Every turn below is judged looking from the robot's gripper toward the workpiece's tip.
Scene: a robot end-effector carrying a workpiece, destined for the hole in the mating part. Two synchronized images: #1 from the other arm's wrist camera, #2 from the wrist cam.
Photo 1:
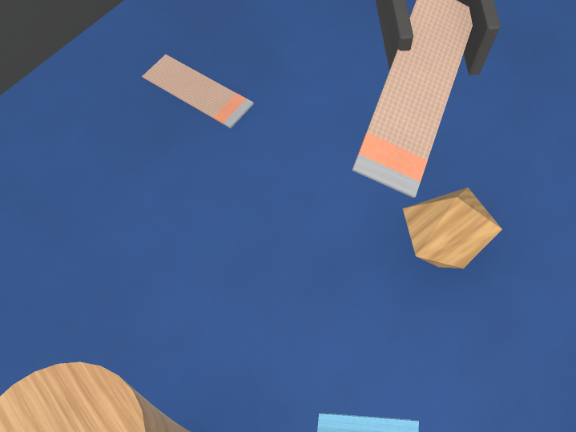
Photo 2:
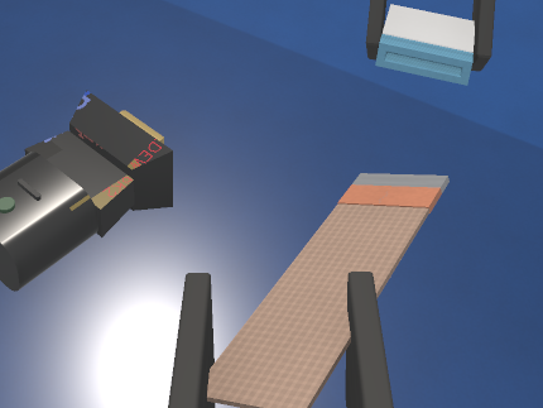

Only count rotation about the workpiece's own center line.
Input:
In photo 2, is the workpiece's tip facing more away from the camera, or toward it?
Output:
Away
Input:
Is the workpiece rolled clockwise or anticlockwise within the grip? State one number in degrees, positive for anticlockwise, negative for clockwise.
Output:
15
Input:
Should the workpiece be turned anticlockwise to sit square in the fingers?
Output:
No
